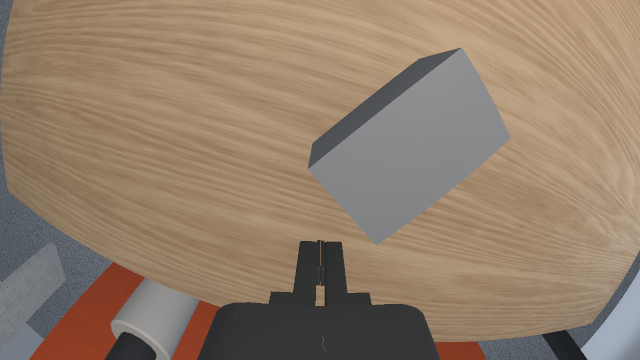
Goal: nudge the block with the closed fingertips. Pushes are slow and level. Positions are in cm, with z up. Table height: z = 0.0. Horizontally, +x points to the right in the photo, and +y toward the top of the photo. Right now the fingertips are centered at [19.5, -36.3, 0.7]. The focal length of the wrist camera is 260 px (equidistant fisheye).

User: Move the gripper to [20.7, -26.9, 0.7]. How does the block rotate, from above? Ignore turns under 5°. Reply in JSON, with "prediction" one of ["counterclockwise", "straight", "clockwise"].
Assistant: {"prediction": "clockwise"}
